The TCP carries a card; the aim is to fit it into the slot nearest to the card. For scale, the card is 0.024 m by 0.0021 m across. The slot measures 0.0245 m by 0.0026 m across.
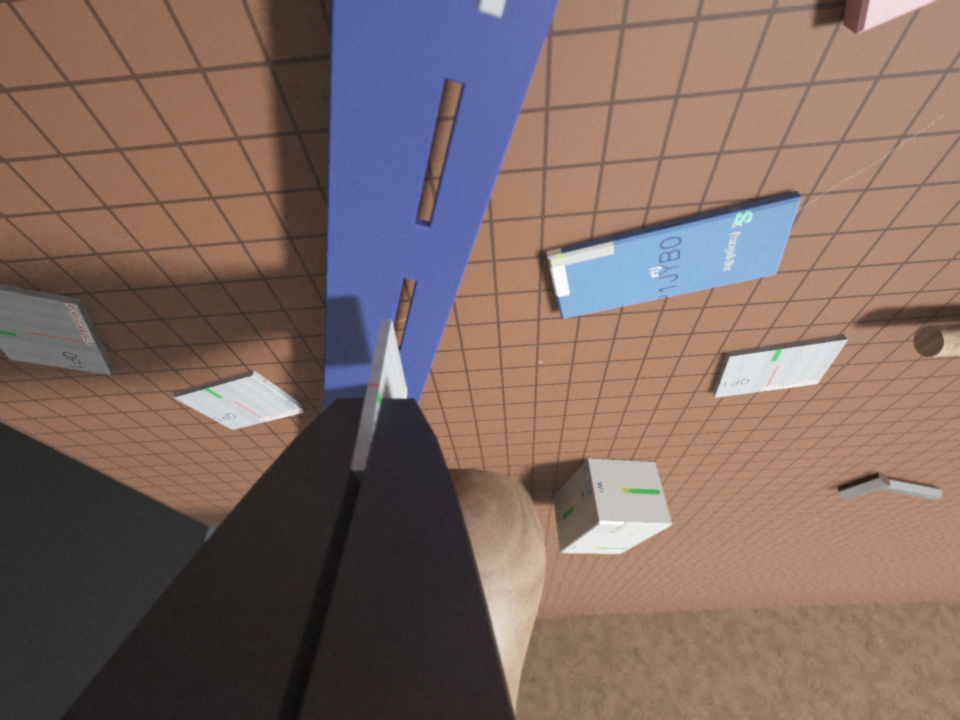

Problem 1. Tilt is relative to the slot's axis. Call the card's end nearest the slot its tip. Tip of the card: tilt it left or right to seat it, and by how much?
Left by 2°
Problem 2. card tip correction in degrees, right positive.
-2
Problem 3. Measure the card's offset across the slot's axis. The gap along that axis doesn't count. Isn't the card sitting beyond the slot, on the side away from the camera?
Yes
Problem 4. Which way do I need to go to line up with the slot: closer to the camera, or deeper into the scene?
Closer to the camera.
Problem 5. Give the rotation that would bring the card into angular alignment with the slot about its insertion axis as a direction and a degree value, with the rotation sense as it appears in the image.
clockwise 16 deg
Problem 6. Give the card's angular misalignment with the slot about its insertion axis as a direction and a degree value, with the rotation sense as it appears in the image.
anticlockwise 16 deg
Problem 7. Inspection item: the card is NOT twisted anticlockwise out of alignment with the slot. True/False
False
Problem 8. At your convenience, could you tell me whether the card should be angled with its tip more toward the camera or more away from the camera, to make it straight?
Toward
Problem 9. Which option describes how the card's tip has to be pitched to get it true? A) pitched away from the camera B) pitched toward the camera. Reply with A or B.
B
